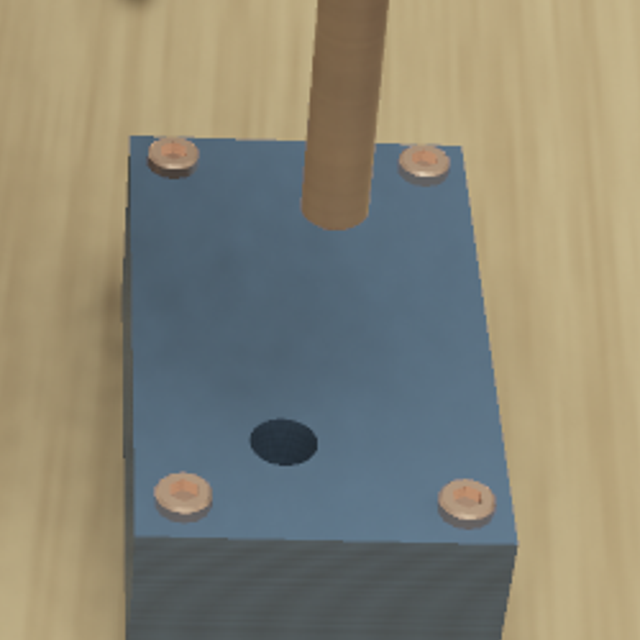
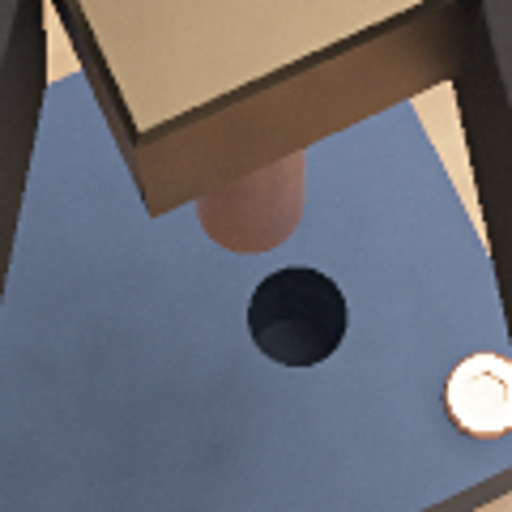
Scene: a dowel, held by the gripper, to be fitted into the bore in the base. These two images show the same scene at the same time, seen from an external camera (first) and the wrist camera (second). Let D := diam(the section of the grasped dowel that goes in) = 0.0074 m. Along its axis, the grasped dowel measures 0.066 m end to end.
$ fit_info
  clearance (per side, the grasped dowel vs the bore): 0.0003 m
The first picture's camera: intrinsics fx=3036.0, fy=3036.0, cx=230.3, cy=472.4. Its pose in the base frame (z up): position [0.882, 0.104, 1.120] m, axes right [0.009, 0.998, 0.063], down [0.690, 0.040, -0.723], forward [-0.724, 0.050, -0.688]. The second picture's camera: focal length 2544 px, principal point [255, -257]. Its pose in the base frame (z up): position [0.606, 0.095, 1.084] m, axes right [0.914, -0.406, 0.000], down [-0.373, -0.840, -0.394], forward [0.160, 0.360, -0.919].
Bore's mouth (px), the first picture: [283, 442]
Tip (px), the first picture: [334, 215]
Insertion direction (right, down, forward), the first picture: [-0.06, 0.72, 0.69]
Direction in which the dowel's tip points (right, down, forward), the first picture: [-0.05, 0.74, 0.68]
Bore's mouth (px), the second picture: [297, 316]
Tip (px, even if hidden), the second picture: [249, 202]
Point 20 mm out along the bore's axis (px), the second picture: [301, 264]
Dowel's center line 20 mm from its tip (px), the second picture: [245, 133]
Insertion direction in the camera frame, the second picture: [0.00, 0.39, 0.92]
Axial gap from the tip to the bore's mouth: 31.7 mm
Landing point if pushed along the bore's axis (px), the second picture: [250, 293]
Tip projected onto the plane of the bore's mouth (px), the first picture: [310, 427]

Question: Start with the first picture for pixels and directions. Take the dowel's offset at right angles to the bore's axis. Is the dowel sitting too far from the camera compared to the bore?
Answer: Yes

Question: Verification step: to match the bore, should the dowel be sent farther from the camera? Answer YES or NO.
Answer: NO

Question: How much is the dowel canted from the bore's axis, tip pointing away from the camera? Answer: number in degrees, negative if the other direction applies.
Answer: -1

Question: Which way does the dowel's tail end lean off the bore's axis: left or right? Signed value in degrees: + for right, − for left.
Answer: -1
